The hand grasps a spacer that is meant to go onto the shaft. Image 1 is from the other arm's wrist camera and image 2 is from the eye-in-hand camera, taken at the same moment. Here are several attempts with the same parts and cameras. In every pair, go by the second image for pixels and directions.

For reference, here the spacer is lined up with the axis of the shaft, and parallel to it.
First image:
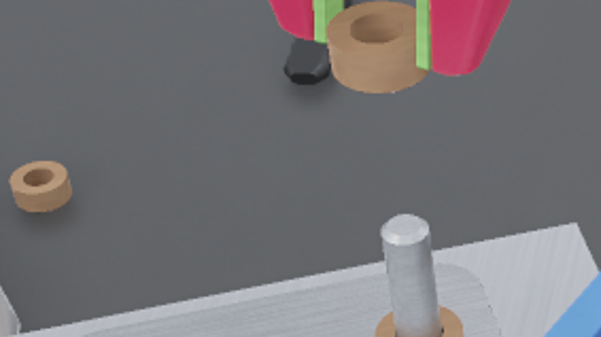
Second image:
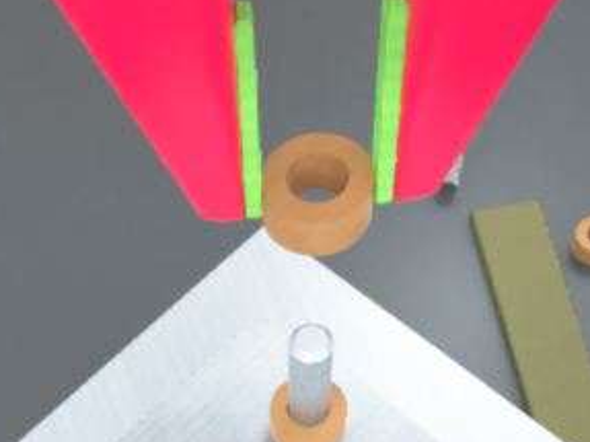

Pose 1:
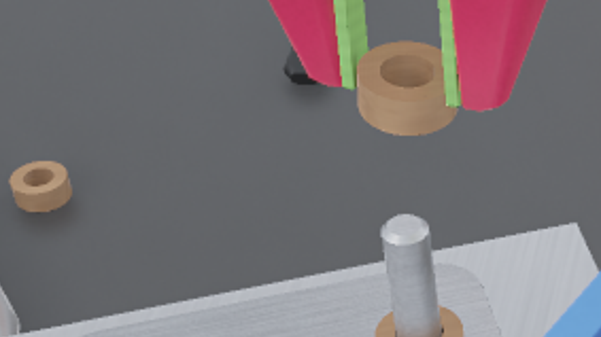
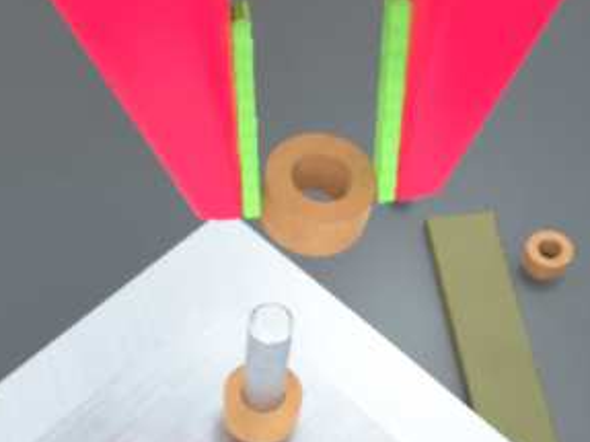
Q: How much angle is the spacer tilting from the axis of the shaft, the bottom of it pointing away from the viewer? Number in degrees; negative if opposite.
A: -1
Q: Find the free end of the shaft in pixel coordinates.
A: (271, 318)
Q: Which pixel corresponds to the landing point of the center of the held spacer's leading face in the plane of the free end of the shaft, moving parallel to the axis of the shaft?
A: (295, 319)
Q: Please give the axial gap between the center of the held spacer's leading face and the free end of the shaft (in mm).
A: 23.6

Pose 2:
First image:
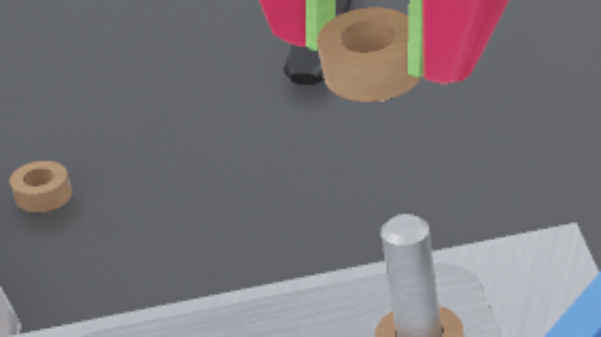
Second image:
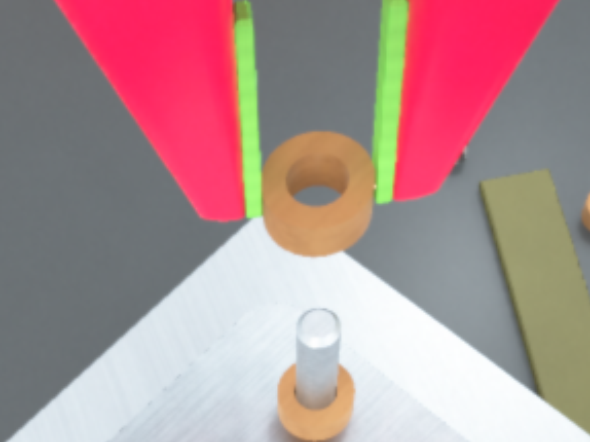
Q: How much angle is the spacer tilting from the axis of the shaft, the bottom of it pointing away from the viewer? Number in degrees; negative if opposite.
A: 3
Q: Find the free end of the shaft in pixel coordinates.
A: (318, 324)
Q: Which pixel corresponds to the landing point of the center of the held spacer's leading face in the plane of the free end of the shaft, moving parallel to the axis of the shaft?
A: (313, 328)
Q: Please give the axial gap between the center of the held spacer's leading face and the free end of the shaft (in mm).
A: 28.4

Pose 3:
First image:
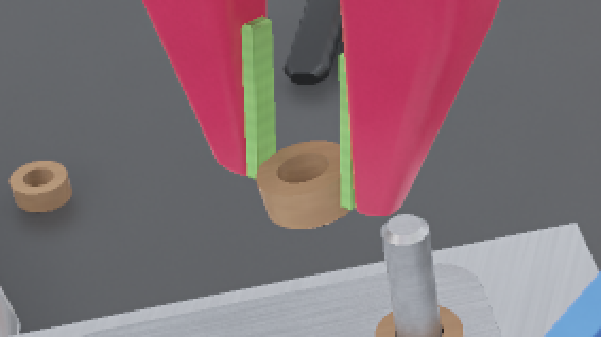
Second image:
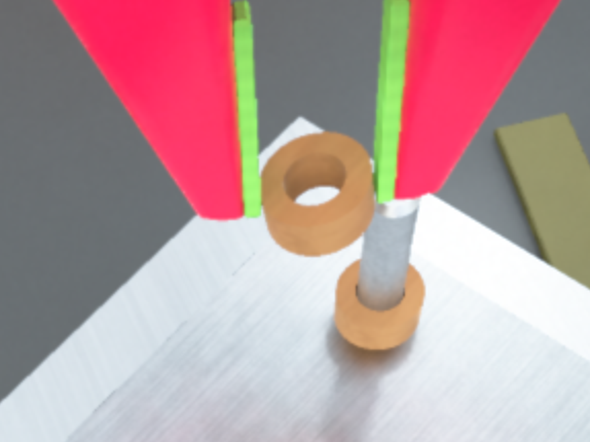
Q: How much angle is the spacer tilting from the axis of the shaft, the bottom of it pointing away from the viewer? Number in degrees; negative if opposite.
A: 3
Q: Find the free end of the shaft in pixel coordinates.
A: (395, 190)
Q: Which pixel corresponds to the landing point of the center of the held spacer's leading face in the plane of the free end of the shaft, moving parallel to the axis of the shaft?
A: (318, 238)
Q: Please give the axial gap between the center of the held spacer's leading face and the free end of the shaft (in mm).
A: 5.1

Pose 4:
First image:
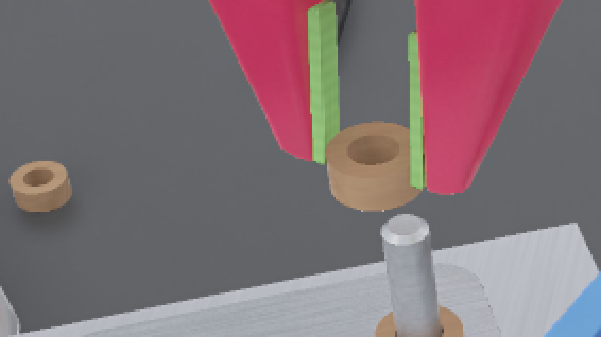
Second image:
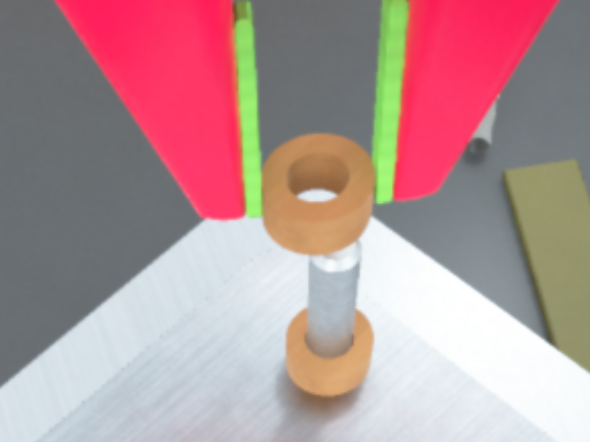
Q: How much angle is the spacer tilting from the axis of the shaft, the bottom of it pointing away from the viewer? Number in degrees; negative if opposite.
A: -1
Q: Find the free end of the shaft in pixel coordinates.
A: (335, 245)
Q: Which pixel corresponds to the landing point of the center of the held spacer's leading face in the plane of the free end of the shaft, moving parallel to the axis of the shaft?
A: (314, 252)
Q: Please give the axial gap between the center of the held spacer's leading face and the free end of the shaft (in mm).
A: 7.8
